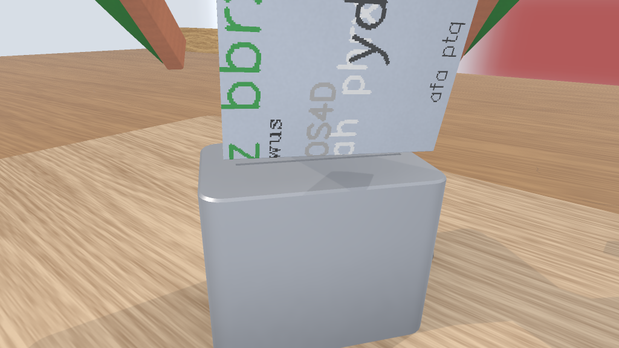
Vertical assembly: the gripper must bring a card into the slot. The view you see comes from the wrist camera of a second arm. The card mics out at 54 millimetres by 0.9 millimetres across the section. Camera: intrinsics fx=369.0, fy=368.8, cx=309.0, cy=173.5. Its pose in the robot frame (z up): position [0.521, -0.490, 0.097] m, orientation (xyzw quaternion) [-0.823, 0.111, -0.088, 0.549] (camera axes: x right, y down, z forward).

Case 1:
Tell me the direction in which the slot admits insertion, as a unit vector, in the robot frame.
[0.00, 0.00, -1.00]

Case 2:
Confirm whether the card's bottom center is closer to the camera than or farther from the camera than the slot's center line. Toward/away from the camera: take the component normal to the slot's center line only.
closer

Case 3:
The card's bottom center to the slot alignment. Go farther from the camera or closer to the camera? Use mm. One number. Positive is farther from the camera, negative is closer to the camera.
24.3

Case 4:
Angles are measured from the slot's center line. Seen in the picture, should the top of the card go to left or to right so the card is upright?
left

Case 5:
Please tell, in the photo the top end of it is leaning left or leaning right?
right

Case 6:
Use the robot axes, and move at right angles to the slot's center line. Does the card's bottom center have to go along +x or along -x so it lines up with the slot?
+x

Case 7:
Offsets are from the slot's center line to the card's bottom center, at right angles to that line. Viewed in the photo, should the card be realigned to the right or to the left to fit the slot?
Left

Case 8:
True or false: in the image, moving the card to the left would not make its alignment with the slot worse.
True

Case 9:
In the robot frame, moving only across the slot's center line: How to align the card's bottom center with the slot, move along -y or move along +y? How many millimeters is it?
24.1 mm +y

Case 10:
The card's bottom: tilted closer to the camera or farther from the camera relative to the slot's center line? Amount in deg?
9 degrees farther

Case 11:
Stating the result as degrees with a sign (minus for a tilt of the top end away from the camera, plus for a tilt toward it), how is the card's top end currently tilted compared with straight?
+9°
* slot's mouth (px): [322, 159]
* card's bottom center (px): [335, 154]
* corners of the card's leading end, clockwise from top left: [229, 157], [426, 150], [428, 151], [229, 159]
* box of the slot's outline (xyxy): [238, 153, 399, 165]
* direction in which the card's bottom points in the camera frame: [-0.08, 0.85, 0.53]
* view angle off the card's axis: 62 degrees
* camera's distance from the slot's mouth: 11.8 cm
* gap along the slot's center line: 10.2 mm
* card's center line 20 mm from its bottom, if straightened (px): [339, 71]
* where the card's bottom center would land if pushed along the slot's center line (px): [333, 191]
